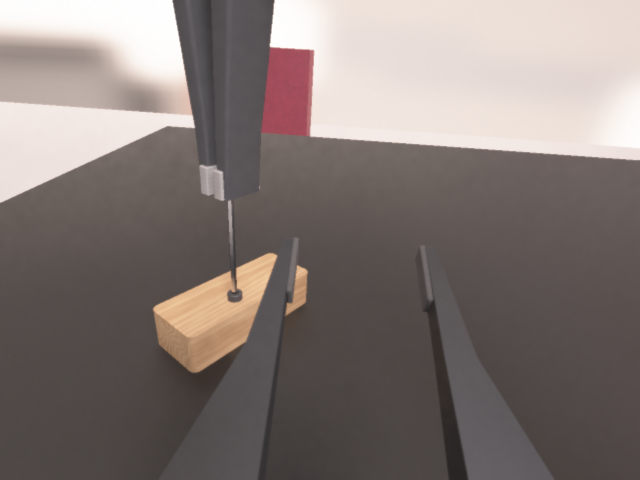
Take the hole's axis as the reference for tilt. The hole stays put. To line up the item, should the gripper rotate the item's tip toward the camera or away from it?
Rotate the tip 9° away from the camera.

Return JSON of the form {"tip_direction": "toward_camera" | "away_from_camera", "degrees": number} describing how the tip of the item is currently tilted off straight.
{"tip_direction": "toward_camera", "degrees": 9}
